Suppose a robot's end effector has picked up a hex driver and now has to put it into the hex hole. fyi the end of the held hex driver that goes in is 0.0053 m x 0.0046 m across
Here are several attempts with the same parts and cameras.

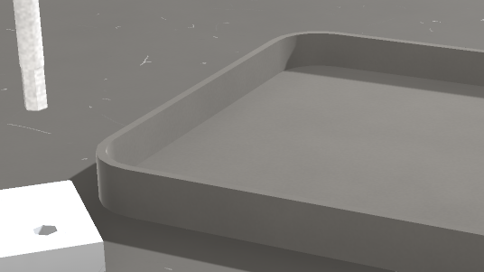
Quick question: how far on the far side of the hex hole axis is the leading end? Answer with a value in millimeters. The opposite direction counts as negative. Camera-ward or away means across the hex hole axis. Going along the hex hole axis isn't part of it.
1.7
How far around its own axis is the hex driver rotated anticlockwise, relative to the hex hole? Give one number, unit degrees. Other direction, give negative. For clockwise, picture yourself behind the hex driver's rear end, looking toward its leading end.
0
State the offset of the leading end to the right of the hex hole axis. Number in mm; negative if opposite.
0.7
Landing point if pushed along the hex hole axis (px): (47, 226)
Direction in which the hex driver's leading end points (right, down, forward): [0.02, 0.91, 0.42]
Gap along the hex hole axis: 29.2 mm

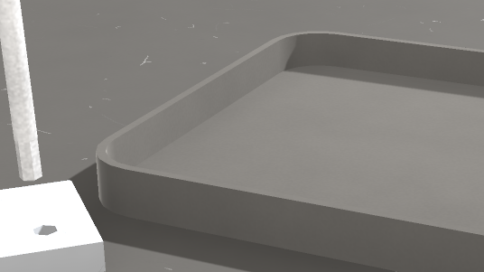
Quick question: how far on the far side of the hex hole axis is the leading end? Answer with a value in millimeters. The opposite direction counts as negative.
7.5
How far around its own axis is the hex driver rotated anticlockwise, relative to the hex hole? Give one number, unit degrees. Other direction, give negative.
10
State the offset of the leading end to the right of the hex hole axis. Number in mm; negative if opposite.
-2.0
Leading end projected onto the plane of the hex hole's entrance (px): (35, 217)
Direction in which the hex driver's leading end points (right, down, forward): [0.05, 0.91, 0.42]
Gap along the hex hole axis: 10.2 mm

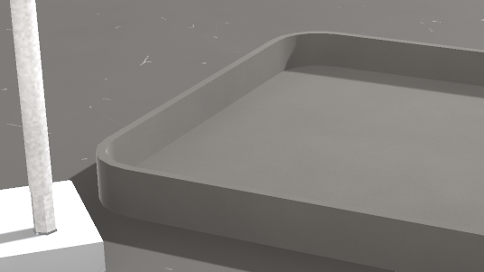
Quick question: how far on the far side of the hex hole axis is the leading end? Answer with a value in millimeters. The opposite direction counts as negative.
0.0
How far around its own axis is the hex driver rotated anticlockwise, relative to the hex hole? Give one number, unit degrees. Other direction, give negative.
0
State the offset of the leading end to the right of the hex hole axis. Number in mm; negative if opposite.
0.0
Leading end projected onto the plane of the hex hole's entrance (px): (45, 230)
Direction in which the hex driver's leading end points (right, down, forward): [0.02, 0.91, 0.42]
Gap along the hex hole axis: 0.2 mm

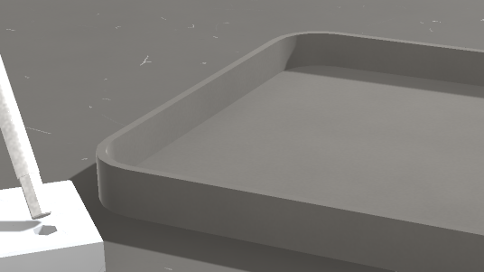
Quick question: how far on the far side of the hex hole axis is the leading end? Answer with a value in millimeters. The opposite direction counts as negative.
3.7
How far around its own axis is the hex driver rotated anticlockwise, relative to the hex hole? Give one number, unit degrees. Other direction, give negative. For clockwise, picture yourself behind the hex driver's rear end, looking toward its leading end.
0
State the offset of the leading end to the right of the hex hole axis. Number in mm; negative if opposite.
-0.4
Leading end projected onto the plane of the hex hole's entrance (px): (42, 223)
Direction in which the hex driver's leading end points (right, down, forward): [0.33, 0.94, -0.09]
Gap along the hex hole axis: 1.9 mm

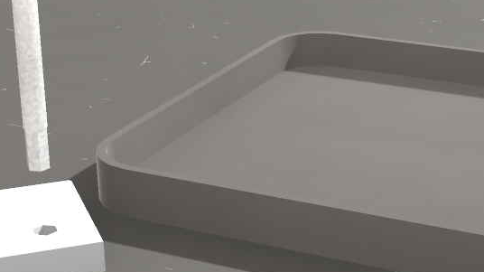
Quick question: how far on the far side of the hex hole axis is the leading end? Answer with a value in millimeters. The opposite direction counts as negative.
0.1
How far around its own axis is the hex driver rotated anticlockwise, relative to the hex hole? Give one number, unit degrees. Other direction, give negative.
0
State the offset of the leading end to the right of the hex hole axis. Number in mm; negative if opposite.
0.0
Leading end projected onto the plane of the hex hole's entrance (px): (44, 230)
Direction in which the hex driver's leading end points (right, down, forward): [0.01, 0.91, 0.42]
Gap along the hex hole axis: 15.4 mm
